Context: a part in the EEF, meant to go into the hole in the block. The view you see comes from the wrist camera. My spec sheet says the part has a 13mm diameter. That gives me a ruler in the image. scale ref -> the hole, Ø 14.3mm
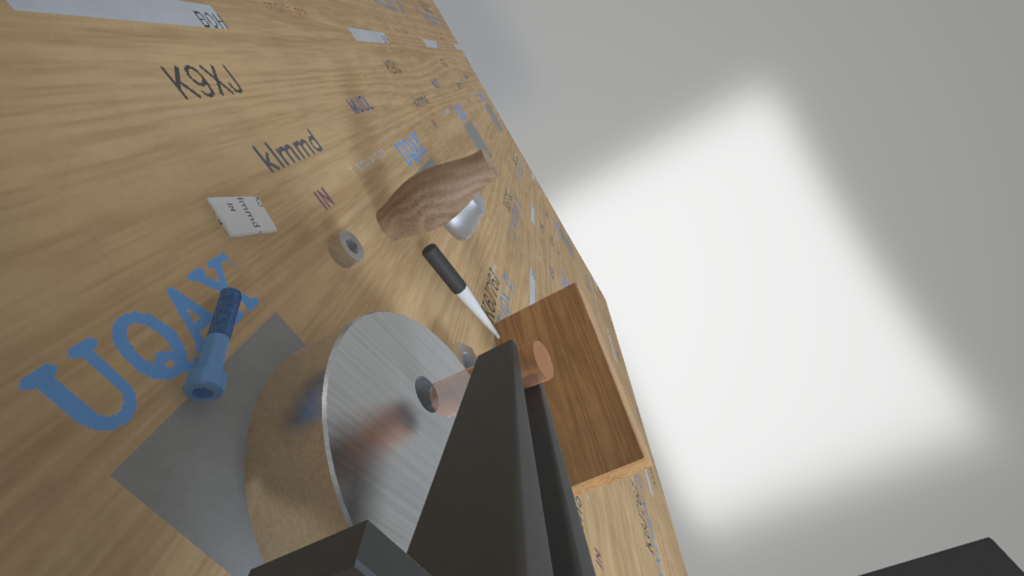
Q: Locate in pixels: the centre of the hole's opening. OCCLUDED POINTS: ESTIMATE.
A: (427, 394)
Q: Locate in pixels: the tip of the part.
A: (440, 399)
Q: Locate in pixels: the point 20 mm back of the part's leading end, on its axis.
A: (488, 381)
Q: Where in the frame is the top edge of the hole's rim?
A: (419, 376)
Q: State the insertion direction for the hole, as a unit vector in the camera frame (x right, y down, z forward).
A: [-0.86, 0.45, 0.25]
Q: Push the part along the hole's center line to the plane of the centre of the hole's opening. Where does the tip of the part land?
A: (424, 407)
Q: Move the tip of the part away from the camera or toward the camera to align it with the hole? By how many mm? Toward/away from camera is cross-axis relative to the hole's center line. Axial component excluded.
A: 6 mm away
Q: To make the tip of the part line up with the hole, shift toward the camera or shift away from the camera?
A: Away
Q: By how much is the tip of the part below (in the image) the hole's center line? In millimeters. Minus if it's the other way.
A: 4
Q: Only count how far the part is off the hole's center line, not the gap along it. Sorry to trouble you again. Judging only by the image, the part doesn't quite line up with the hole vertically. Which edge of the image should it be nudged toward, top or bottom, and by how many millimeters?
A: Top, 4 mm
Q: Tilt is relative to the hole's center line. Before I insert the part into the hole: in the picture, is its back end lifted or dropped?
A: Dropped
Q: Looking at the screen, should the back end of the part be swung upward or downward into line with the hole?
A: upward
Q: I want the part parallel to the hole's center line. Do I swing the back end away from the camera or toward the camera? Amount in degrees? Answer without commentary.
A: 6° away
